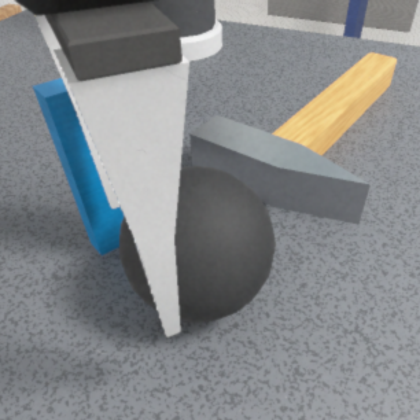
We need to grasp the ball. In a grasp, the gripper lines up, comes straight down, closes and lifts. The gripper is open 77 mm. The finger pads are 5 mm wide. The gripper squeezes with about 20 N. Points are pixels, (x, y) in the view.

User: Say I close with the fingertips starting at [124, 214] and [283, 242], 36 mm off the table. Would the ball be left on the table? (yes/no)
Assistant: no
